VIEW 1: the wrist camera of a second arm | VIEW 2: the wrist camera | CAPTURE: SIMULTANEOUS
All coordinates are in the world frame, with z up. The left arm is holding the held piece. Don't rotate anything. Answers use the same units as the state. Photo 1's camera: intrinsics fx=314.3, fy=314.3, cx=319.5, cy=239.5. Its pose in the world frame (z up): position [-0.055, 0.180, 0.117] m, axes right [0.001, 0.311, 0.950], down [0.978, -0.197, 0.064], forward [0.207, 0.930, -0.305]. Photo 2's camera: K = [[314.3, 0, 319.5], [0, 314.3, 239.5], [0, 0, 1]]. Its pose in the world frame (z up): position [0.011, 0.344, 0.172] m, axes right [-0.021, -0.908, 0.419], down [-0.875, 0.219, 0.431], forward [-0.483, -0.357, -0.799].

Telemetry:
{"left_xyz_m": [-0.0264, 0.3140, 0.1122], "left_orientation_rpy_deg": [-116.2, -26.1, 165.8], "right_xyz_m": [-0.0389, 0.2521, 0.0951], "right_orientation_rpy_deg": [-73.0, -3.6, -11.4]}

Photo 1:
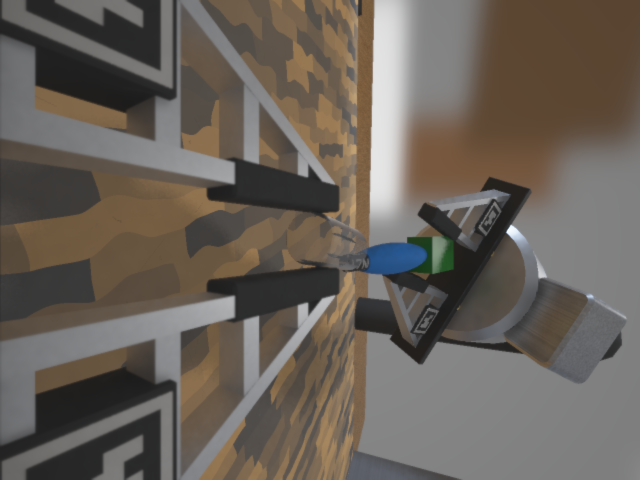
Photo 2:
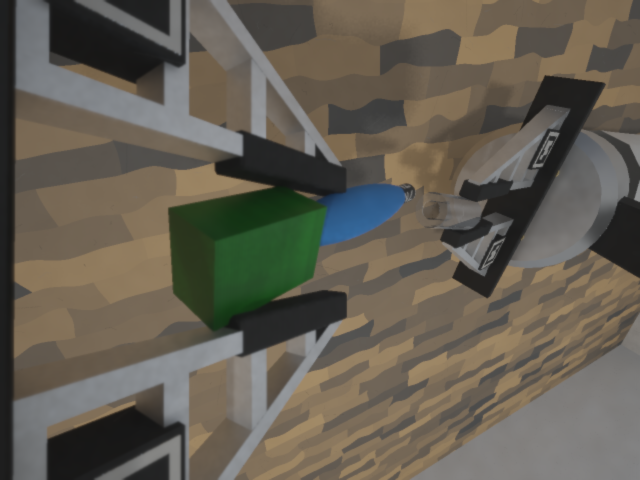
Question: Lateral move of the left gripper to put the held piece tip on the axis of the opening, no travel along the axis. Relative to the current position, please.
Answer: [-0.0040, 0.0006, 0.0042]
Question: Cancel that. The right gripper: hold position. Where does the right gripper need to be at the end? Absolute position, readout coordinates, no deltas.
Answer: [-0.0389, 0.2521, 0.0951]
